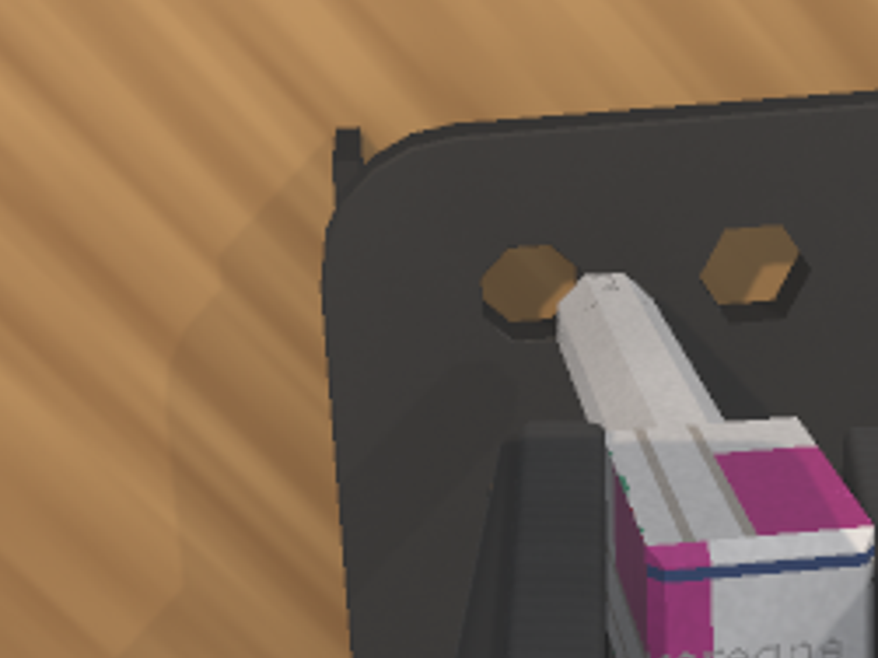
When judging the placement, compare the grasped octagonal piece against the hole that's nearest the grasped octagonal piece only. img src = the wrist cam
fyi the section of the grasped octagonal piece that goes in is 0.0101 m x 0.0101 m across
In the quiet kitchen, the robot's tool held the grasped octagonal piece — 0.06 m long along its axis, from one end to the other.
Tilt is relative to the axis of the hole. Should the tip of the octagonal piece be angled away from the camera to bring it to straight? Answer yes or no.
no
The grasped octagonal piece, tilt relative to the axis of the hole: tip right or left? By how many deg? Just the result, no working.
left, 3°
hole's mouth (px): x=531, y=294
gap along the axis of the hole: 11.8 mm
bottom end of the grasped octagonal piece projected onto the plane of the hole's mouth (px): x=590, y=274
